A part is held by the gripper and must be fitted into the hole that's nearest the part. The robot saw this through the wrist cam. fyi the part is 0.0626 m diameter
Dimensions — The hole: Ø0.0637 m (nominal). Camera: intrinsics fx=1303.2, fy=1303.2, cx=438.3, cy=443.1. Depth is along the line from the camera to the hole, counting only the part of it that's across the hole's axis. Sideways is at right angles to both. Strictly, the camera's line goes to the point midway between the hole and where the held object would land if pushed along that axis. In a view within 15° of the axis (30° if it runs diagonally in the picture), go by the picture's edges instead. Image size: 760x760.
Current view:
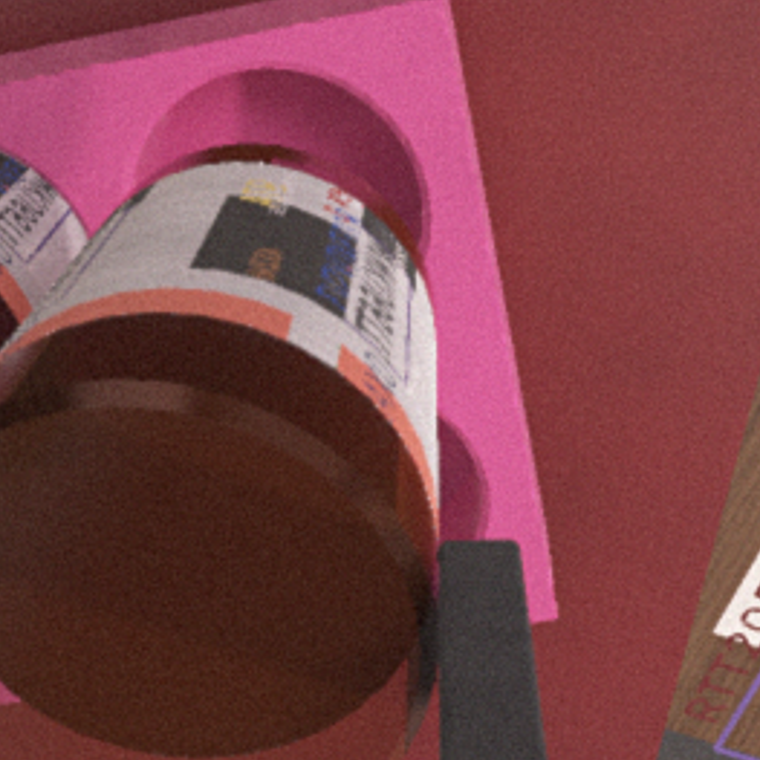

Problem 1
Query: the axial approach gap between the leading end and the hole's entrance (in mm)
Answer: 54.0 mm
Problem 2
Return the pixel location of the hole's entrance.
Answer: (276, 218)
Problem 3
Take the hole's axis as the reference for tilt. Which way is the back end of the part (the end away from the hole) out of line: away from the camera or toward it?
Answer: Toward it
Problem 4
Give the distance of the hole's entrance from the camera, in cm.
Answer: 29.0 cm
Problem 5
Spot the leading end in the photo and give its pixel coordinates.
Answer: (262, 313)
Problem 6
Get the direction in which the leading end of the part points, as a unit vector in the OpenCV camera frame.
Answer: [-0.01, -0.43, 0.90]
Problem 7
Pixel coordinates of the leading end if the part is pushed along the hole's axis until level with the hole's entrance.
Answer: (293, 217)
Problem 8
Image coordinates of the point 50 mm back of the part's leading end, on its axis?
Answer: (222, 430)
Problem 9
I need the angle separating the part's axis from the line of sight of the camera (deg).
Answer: 21°
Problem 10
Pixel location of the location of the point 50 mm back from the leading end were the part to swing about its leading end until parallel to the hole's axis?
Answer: (219, 444)
